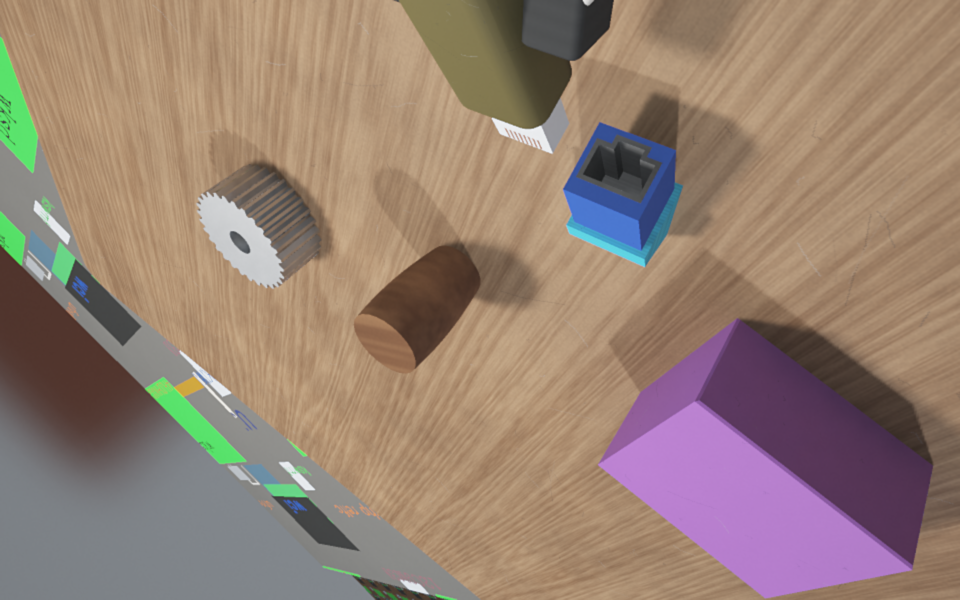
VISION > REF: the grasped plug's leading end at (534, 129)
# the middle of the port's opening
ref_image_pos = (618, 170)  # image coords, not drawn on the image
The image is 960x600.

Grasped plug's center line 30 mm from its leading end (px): (489, 28)
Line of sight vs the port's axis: 25°
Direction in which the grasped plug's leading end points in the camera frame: [0.30, 0.26, 0.92]
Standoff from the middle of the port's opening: 12.6 mm
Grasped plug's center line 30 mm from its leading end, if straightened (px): (497, 31)
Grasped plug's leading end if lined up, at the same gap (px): (614, 140)
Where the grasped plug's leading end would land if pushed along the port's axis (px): (545, 158)
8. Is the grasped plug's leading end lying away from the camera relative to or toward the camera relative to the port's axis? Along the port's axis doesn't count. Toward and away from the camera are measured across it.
Away
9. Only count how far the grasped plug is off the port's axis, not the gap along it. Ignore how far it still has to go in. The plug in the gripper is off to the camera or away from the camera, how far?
Away from the camera, 7.1 mm.
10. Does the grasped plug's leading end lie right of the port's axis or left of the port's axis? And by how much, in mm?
Left, 13.5 mm
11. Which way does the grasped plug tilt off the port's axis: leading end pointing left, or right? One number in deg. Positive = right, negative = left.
+2
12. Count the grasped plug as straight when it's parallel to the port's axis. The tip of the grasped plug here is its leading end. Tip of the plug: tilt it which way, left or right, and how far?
2° to the left
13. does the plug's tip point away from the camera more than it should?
no
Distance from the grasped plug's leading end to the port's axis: 15.2 mm
